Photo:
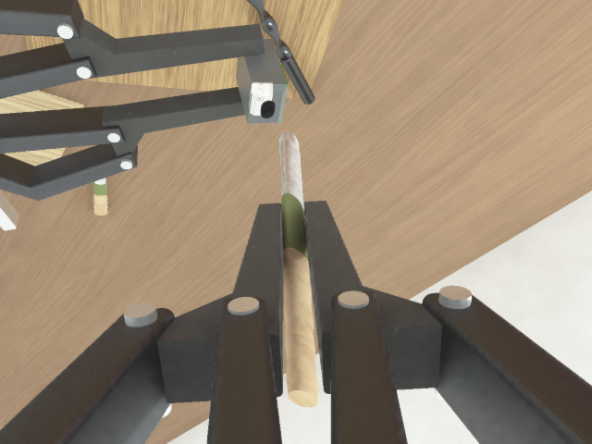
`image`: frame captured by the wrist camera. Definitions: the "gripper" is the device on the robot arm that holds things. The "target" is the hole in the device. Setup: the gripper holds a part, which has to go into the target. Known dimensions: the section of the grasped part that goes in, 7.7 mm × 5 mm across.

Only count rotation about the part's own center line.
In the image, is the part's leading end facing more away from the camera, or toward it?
Away

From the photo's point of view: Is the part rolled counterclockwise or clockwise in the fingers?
Counterclockwise

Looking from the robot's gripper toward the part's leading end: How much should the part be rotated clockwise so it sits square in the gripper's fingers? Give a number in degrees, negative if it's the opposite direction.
+16

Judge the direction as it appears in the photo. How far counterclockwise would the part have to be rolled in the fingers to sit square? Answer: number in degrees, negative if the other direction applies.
-16

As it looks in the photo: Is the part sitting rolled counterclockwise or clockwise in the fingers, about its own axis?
Counterclockwise
